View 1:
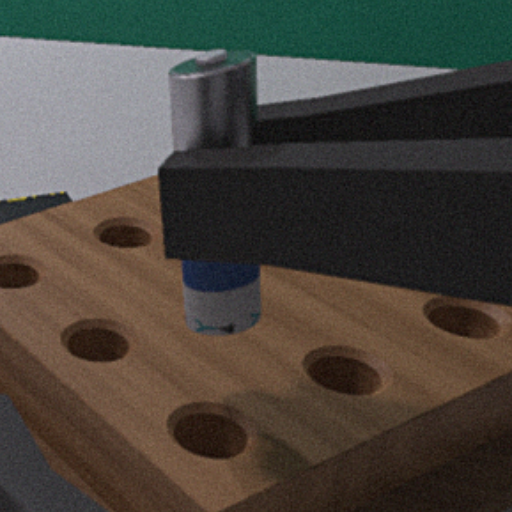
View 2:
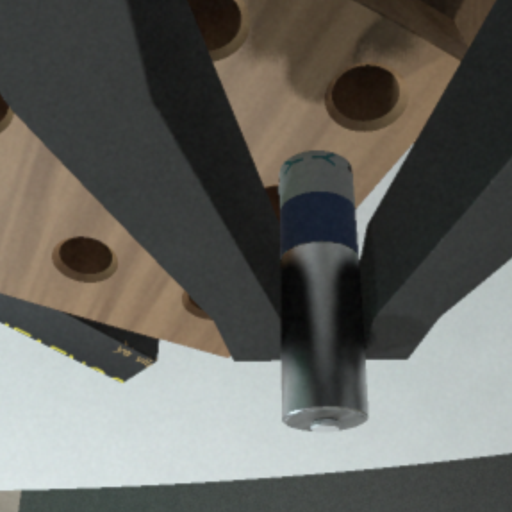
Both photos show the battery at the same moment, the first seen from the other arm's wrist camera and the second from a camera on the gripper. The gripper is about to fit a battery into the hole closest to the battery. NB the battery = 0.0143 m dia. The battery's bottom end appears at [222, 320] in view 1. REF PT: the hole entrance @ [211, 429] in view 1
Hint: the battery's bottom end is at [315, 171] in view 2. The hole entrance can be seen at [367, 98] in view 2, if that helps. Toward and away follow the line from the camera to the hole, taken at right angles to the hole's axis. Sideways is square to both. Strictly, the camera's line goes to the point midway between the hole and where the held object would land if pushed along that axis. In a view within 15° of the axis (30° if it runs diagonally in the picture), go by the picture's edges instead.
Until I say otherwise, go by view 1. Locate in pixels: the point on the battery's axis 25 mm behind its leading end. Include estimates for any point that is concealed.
[217, 201]
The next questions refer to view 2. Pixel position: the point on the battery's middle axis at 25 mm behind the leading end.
[320, 284]
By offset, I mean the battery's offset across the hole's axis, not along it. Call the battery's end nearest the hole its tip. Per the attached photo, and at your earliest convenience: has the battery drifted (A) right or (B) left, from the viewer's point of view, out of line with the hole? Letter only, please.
B
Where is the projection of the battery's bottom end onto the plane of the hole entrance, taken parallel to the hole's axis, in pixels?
[309, 117]
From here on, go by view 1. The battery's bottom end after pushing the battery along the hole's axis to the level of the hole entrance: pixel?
[207, 390]
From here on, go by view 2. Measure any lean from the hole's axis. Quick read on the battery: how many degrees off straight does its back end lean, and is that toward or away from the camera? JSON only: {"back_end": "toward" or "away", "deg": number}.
{"back_end": "away", "deg": 13}
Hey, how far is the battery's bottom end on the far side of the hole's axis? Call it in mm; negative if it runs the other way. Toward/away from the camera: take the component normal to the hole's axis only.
3
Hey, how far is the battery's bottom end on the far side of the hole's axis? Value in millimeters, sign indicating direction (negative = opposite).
3
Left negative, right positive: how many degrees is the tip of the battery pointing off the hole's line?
4°
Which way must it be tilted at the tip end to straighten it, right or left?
left
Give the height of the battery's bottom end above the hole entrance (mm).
18
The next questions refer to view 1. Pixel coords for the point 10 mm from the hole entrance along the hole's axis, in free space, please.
[220, 391]
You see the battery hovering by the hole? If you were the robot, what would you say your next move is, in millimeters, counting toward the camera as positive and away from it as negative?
+13 mm
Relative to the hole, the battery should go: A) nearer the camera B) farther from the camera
A
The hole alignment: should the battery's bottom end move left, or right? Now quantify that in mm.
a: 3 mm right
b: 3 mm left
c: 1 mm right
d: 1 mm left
a
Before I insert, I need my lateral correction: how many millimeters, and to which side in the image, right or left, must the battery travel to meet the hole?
3 mm, right
